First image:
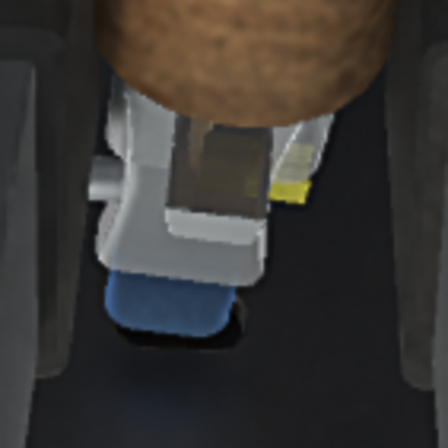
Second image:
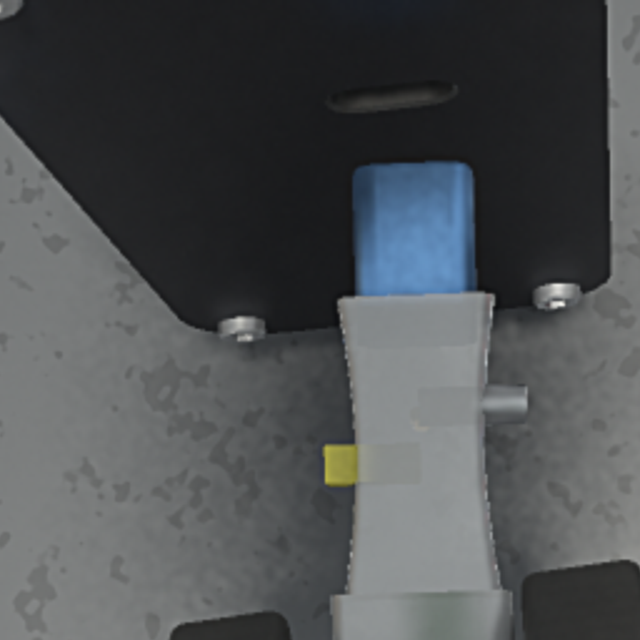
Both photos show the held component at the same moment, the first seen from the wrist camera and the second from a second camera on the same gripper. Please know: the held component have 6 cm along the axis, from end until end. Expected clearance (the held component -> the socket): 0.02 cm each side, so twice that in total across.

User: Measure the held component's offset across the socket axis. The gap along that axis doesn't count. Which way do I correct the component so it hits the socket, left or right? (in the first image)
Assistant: right
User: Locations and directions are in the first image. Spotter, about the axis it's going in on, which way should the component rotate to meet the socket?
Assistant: Counterclockwise
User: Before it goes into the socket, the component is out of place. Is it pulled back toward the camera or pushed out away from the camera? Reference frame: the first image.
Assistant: Pulled back
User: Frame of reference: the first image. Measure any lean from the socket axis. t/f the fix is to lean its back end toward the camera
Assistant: true
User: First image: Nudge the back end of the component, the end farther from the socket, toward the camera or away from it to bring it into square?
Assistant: Toward the camera
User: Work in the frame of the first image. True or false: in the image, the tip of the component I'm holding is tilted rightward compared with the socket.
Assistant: False
